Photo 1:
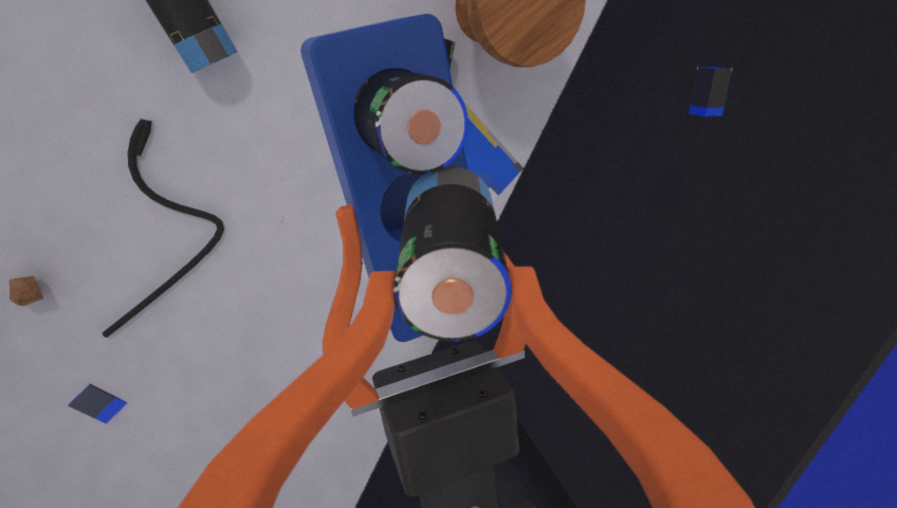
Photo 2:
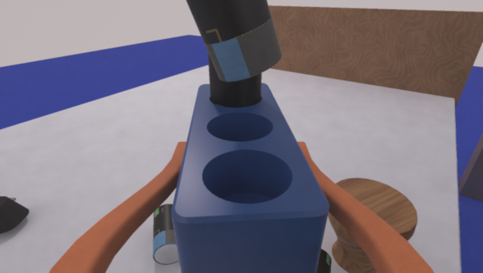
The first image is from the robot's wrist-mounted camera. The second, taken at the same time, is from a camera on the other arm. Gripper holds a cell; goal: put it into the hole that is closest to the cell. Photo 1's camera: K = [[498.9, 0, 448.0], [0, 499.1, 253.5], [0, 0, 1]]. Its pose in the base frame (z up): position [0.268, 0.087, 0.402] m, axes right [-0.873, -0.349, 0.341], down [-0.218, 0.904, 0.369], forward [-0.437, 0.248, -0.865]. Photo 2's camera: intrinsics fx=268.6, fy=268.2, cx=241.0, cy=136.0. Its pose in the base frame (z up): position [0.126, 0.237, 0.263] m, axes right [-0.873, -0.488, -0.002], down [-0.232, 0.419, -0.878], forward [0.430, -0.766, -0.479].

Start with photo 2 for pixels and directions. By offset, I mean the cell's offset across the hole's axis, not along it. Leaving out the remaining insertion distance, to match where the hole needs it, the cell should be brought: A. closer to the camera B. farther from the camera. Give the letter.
A
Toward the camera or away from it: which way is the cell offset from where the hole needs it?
Away
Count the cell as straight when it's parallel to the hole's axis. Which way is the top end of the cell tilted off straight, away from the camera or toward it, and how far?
Toward the camera, 4 degrees
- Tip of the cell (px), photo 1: (449, 206)
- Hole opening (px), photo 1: (418, 208)
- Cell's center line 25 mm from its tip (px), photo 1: (450, 236)
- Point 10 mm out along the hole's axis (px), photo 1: (425, 215)
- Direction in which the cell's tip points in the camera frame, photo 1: [-0.01, -0.49, 0.87]
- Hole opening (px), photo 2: (239, 125)
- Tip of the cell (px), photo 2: (249, 66)
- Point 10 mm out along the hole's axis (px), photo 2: (239, 107)
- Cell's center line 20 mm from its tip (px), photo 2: (235, 26)
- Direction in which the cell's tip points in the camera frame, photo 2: [0.34, 0.79, 0.50]
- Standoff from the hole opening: 28.7 mm
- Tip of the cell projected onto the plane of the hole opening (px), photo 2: (249, 118)
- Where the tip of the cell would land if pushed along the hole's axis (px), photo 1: (427, 188)
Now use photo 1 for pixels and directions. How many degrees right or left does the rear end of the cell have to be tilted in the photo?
19° right.
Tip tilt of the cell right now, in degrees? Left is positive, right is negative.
-19°
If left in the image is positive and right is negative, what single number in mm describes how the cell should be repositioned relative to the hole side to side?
+3.9 mm
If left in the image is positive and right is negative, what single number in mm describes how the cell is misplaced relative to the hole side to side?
-3.9 mm
